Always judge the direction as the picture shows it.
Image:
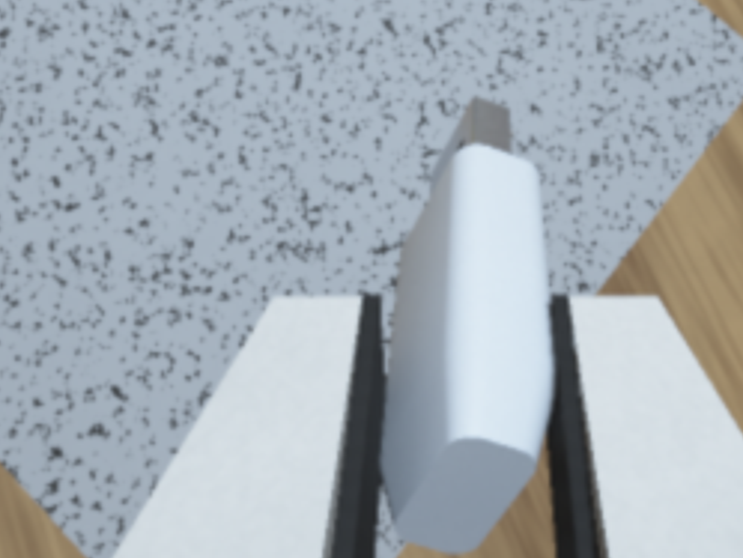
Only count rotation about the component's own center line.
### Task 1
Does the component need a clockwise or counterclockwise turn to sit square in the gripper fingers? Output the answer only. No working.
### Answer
Counterclockwise

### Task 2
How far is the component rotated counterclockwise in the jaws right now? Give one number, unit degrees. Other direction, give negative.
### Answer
-24
